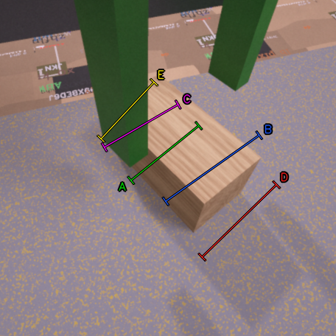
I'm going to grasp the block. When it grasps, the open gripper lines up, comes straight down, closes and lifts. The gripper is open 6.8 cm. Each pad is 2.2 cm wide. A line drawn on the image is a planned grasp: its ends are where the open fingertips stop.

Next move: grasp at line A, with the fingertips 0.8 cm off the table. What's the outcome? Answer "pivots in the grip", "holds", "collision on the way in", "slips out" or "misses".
holds
